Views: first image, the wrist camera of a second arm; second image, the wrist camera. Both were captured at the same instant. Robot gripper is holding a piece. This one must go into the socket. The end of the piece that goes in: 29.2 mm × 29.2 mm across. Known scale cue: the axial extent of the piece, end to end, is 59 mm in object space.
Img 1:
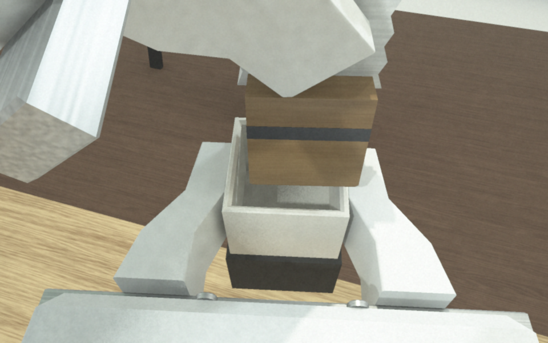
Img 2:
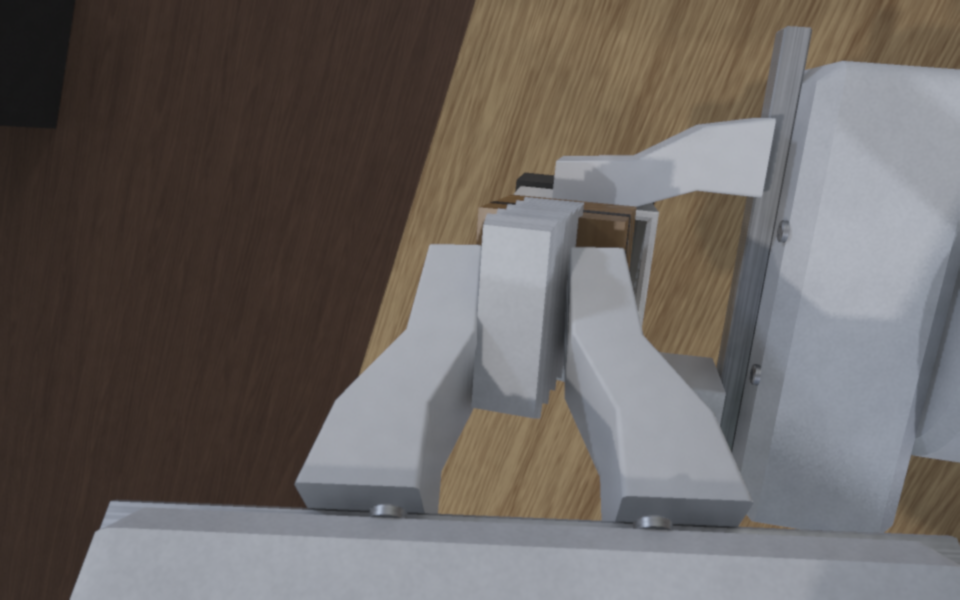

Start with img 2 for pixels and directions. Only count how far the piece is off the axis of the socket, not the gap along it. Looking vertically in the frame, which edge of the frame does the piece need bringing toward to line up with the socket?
The bottom edge
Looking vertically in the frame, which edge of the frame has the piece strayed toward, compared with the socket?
The top edge
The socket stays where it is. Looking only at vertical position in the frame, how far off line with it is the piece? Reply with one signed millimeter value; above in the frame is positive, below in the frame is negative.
+4.5 mm
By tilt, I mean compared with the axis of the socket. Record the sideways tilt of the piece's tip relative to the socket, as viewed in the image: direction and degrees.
Right, 8°
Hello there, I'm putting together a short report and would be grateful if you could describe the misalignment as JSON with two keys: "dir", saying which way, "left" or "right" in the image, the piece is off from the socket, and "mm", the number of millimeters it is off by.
{"dir": "left", "mm": 1.8}
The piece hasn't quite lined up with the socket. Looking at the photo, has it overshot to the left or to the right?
It has overshot to the left.
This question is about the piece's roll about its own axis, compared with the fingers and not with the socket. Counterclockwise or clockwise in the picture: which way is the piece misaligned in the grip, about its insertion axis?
clockwise
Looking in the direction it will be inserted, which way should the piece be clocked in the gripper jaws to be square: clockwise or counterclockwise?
Counterclockwise
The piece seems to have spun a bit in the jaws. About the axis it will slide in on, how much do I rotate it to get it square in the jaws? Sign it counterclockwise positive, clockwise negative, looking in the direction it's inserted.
3°
